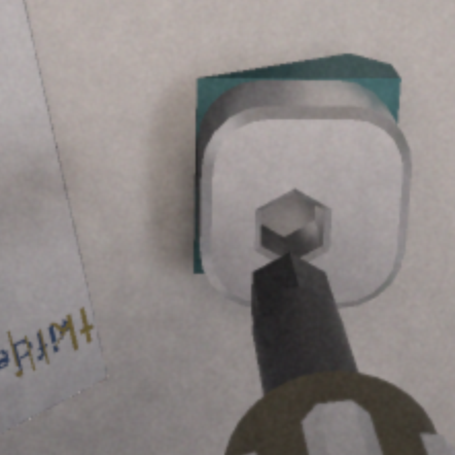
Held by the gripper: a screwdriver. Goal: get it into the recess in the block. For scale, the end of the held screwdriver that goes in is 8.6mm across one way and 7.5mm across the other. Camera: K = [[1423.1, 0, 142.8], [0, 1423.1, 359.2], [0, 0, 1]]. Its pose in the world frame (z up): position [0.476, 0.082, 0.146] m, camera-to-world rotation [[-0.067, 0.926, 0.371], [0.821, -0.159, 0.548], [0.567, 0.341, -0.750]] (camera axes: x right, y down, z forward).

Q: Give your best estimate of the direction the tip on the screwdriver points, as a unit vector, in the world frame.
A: [-0.05, 0.56, -0.82]
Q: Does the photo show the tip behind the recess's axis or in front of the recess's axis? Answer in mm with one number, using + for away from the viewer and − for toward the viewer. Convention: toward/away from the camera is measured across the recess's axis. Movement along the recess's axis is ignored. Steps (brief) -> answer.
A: Tip at [287, 289], recess at [293, 230]
Gap along the axis ≈ 30.8 mm
Pushed straight in, it lands at [264, 197]
Its miss has a component of 39.8 px toward the viewer
Scale that way ≈ 7.68 px/mm
Offset = 39.8 / 7.68 = 5.2 mm
So: -5.2
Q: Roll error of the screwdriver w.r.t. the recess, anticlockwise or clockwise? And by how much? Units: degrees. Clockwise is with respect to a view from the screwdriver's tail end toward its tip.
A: 0°
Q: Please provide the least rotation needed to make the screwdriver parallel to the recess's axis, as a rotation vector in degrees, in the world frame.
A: [0, 0, 0]
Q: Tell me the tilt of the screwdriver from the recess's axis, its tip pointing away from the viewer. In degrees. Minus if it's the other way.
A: 0
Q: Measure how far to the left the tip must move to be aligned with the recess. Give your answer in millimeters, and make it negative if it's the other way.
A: -2.3
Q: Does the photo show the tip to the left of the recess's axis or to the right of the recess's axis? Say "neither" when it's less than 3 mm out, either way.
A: neither
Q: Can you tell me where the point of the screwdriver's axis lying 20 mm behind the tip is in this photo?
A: [307, 371]
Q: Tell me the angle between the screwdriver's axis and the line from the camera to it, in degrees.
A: 22
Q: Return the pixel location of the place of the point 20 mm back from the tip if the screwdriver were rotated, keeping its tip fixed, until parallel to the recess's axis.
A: [307, 371]
